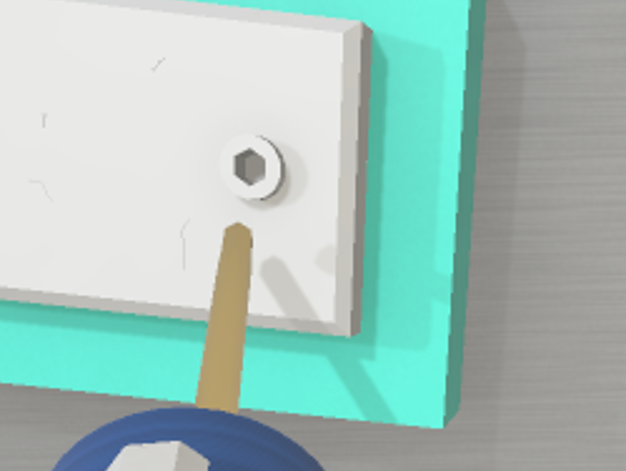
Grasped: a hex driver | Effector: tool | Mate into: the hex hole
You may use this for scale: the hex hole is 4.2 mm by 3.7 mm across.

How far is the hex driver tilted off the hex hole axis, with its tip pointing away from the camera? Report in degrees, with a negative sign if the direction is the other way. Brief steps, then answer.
Tip at (238, 236)
50 mm back along its center line: (214, 423)
If it were straight, that would be at (25, 235)
The difference has a component of 164.9 px closer to the camera
At about 13.19 px/mm, that's 164.9 / 13.19 = 12.5 mm
Its rear end leans asin(12.5 / 50) = 14° that way, so its tip points farther from the camera
Answer: 14

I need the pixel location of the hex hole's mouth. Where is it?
(250, 167)

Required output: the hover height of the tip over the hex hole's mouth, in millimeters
4.1

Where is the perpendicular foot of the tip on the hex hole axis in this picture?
(239, 165)

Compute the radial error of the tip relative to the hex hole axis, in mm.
7.7
